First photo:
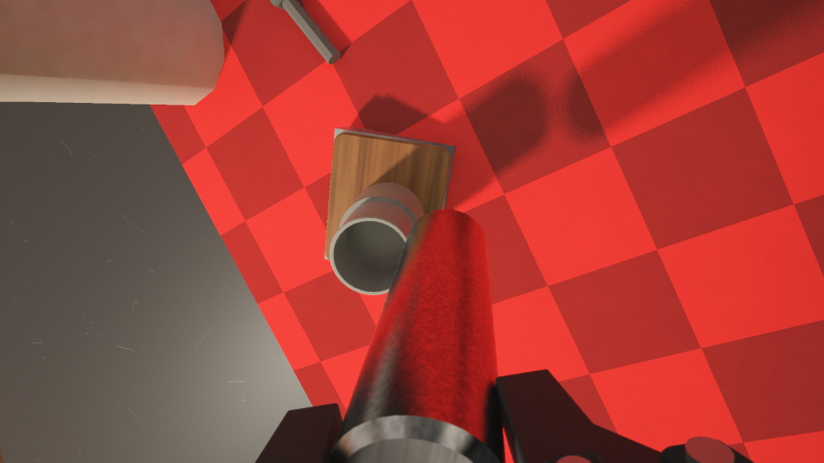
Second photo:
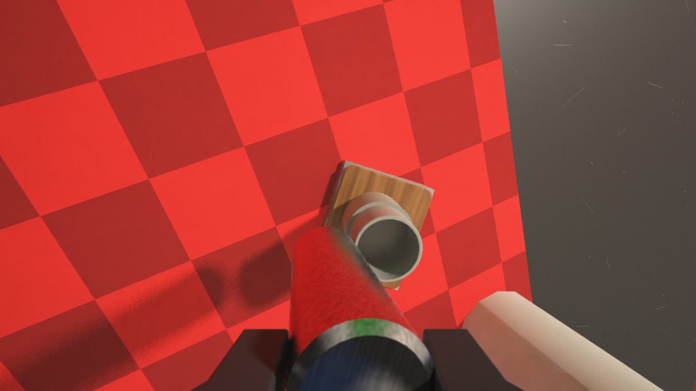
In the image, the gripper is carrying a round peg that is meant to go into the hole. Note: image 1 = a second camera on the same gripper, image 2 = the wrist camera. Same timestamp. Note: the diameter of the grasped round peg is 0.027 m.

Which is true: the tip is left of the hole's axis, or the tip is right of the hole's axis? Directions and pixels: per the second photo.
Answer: Left

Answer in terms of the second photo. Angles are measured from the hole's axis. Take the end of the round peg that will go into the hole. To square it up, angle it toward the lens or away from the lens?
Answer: Toward the lens

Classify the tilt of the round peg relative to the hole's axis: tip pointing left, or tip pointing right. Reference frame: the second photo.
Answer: Left

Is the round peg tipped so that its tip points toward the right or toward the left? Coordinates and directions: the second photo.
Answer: Its tip points toward the left.
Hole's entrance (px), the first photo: x=371, y=257
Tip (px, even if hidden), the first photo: x=446, y=244
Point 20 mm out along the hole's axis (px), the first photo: x=360, y=281
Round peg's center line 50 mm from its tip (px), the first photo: x=435, y=334
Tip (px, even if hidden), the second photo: x=324, y=257
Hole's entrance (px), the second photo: x=388, y=249
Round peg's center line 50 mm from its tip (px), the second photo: x=338, y=306
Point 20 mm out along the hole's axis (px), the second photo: x=397, y=267
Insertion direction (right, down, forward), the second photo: [-0.07, -0.16, 0.98]
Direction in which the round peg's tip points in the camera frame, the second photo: [-0.15, -0.09, 0.98]
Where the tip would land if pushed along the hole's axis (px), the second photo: x=324, y=255
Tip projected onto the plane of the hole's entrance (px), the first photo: x=446, y=241
